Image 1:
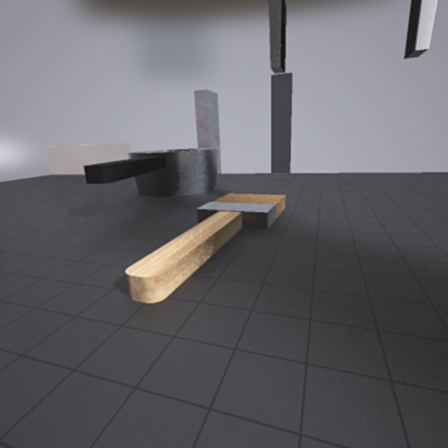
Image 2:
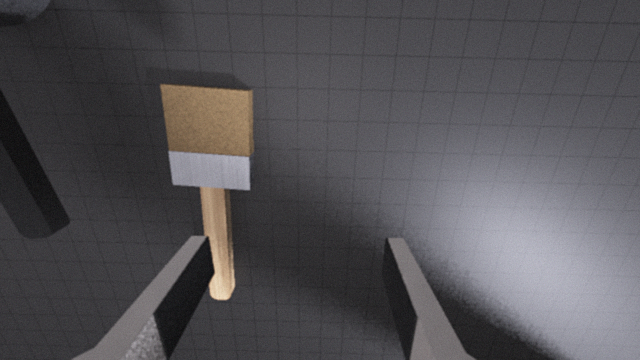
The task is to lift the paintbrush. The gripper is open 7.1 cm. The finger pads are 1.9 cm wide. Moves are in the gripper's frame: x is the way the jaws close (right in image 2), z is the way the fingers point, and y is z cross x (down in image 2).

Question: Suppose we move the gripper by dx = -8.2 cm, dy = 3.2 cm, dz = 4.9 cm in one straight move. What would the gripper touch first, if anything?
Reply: Nothing

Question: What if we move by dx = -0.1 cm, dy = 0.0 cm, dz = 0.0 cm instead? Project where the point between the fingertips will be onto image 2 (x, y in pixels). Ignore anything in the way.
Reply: [294, 255]

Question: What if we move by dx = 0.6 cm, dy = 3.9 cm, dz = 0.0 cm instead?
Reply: [312, 325]

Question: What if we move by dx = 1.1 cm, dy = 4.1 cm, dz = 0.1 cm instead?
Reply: [322, 326]

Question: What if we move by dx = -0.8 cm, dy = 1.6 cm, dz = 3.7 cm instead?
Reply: [290, 237]
